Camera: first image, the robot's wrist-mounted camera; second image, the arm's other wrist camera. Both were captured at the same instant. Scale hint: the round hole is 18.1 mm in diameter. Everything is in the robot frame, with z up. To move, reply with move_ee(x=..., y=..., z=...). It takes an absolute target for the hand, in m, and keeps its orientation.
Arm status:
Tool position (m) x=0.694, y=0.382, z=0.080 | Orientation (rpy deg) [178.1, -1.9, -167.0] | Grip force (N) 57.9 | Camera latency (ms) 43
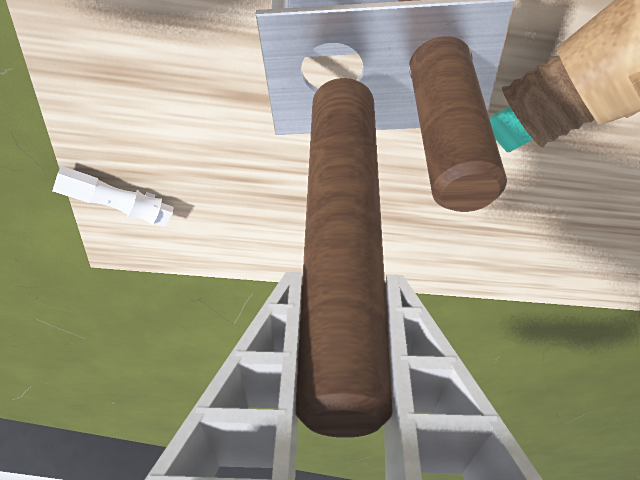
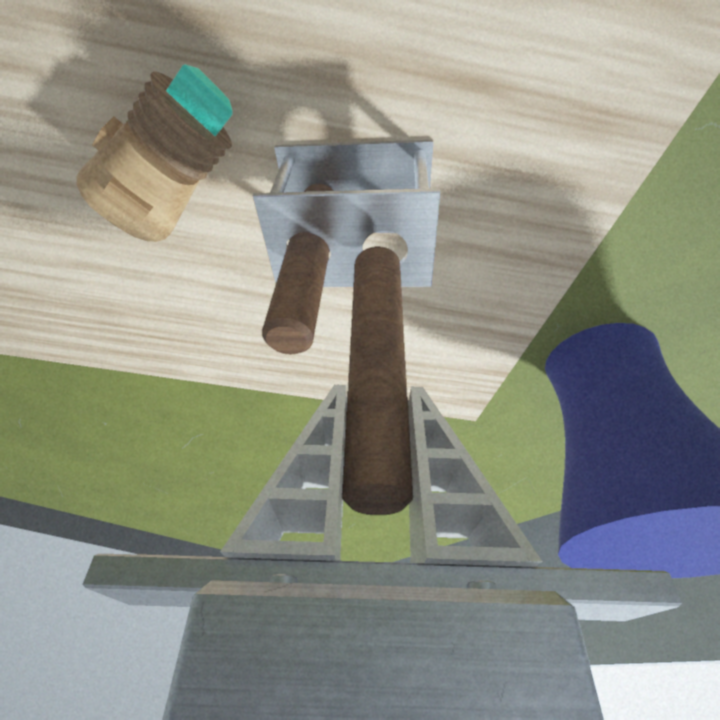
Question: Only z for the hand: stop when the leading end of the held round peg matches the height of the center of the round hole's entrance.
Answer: move_ee(x=0.694, y=0.382, z=0.069)
